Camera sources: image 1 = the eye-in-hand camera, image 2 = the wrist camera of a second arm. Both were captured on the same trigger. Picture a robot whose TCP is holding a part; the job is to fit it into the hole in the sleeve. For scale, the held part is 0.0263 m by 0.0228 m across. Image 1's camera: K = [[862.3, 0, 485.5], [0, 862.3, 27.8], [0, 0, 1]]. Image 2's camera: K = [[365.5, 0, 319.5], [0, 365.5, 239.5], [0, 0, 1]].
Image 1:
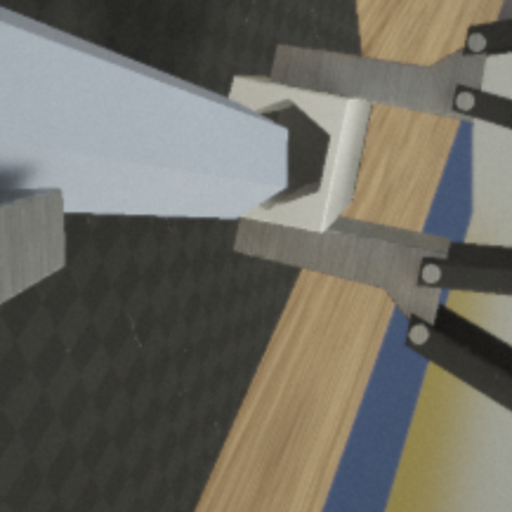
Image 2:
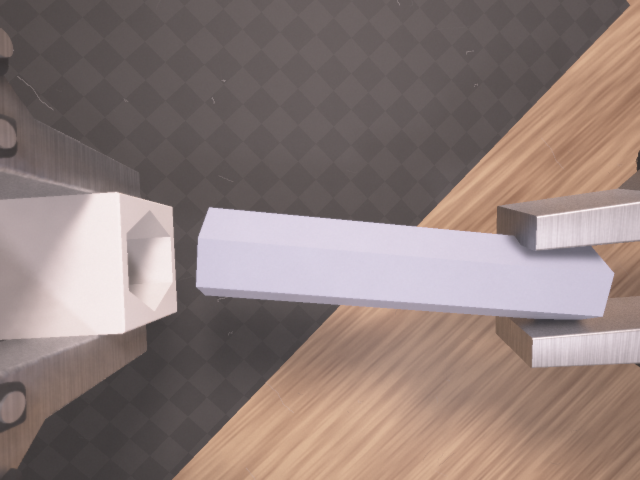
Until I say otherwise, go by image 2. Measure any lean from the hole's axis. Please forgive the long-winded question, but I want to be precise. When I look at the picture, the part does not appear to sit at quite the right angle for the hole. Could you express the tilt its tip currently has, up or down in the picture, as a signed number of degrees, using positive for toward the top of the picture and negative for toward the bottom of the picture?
+8.2°
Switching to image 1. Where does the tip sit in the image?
(238, 159)
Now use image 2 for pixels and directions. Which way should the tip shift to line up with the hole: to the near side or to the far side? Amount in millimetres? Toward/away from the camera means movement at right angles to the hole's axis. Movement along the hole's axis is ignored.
5.8 mm to the near side
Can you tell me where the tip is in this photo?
(207, 252)
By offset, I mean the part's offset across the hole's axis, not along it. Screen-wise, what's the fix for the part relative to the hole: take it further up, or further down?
Take it further down on the screen.
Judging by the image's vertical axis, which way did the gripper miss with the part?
Up
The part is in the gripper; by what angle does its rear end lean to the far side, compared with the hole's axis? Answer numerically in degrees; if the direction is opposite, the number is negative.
7.4
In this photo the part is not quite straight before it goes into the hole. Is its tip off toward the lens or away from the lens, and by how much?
Toward the lens, 7.4°
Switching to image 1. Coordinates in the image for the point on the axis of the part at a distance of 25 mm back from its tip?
(194, 150)
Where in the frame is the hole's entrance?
(277, 154)
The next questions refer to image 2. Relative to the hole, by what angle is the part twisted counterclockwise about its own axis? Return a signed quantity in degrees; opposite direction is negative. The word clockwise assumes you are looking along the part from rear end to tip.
13.1
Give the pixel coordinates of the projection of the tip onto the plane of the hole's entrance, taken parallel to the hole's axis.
(161, 255)
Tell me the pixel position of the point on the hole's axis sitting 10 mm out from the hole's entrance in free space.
(188, 258)
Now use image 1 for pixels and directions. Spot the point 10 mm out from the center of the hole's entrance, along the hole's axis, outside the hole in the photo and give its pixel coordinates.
(267, 157)
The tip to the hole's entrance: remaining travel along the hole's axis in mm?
13.4 mm
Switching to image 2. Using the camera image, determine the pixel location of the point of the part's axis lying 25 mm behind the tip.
(293, 259)
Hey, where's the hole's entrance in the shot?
(152, 260)
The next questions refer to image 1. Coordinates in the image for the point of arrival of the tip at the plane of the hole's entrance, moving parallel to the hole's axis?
(252, 155)
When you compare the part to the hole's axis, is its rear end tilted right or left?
Left
